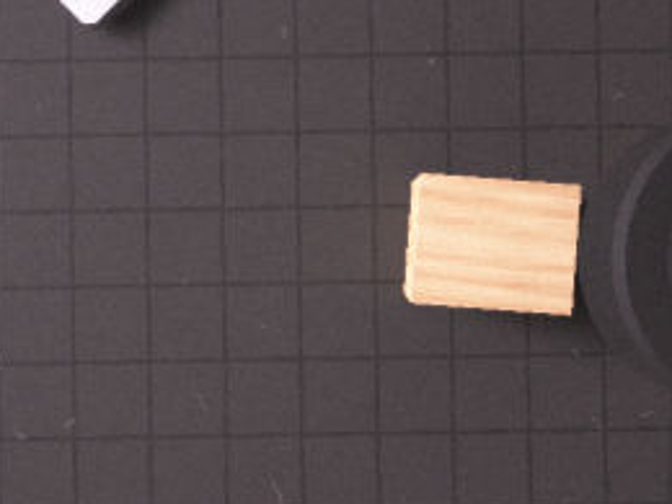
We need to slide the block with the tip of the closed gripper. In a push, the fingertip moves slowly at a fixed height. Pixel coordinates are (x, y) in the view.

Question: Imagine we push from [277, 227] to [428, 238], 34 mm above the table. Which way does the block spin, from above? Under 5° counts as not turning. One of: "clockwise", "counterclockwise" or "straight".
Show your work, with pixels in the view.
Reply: In the view, it goes mostly right.
The center of mass is at [485, 243]. Projected to the push's height, it's at [491, 243].
The push's line passes through the center of mass.
Pushing right, through the center of mass, slides it with almost no turn.
Answer: straight
